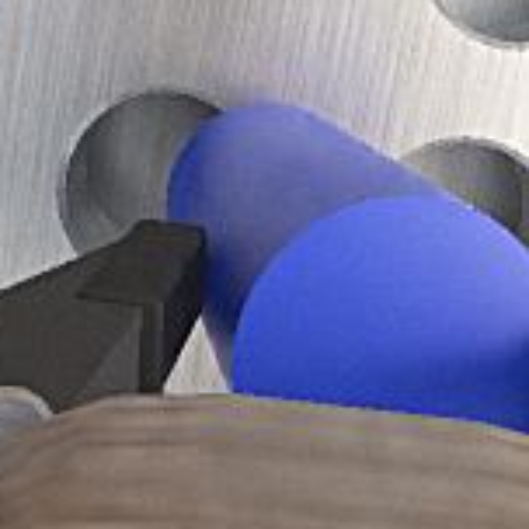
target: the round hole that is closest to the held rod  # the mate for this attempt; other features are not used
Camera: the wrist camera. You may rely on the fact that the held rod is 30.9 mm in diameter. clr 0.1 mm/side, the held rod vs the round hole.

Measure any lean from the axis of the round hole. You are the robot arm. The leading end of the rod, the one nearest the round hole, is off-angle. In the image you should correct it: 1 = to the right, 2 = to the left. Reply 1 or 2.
1
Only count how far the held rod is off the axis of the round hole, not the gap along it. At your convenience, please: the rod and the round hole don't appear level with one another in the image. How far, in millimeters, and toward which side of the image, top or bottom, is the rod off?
Toward the bottom, 1.6 mm
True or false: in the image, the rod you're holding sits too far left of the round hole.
False
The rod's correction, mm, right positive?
-16.0 mm
